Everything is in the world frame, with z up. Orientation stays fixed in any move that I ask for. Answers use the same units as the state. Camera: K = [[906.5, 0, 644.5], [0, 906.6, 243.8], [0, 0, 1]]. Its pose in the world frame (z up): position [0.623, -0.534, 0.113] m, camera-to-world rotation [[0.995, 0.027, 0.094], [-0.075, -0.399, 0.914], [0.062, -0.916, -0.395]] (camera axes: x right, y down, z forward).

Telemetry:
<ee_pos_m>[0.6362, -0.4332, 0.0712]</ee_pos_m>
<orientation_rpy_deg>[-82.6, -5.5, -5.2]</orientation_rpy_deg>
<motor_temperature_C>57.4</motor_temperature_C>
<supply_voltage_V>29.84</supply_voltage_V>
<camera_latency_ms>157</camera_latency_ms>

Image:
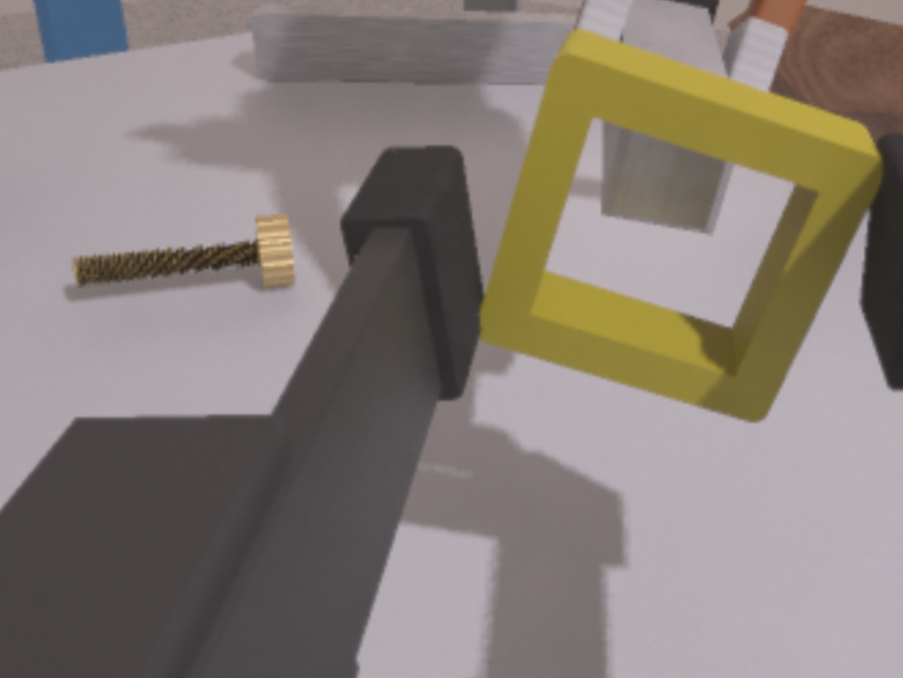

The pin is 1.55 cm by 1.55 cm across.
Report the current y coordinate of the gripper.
-0.4332

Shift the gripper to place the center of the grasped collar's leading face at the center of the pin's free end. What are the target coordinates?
[0.6362, -0.4306, 0.0749]
